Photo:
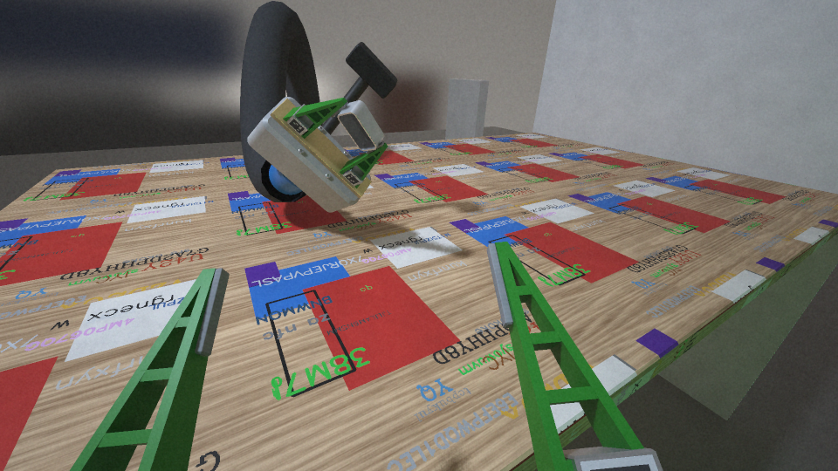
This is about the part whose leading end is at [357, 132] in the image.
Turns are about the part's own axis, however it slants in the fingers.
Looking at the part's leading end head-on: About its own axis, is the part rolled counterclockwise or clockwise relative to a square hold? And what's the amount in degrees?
16 deg clockwise

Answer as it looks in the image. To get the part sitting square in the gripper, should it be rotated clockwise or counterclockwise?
Counterclockwise
